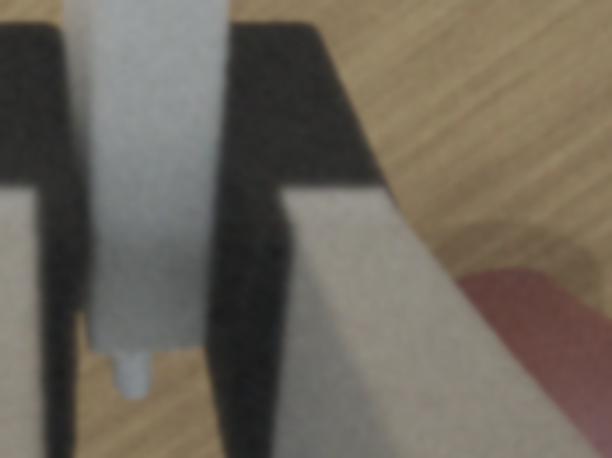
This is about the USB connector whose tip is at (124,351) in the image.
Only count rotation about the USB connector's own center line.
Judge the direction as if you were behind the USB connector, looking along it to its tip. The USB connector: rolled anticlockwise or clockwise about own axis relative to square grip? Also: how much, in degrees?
4 degrees anticlockwise
